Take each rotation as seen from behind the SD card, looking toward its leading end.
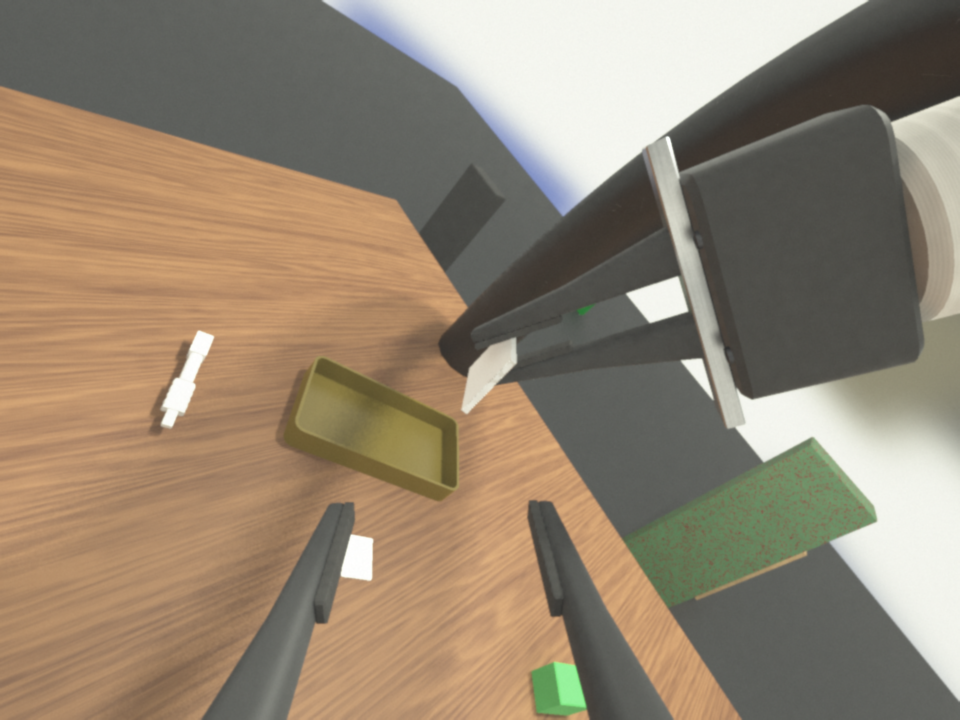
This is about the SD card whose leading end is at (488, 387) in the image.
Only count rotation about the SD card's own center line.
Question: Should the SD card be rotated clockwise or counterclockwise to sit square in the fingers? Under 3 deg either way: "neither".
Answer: Counterclockwise

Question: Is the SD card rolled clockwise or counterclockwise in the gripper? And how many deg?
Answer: 27 deg clockwise
